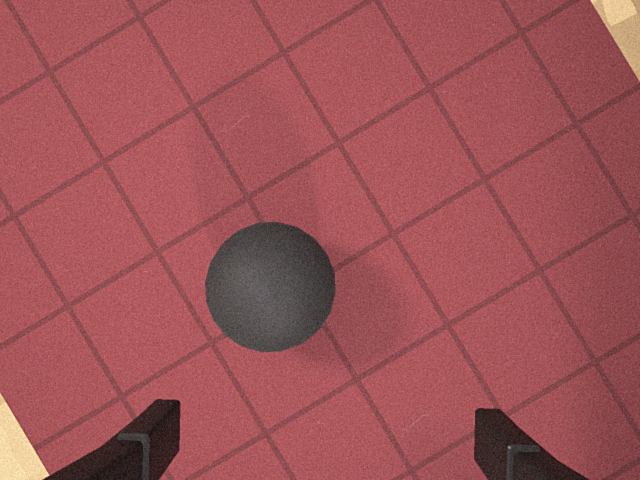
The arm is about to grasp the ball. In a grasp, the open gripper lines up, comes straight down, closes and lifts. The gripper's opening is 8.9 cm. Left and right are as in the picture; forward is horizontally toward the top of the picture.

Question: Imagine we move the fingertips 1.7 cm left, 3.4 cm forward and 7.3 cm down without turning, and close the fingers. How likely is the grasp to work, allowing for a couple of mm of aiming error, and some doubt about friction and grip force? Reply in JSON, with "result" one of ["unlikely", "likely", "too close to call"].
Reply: {"result": "likely"}

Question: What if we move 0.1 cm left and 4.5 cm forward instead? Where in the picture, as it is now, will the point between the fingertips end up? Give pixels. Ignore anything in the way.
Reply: [323, 282]
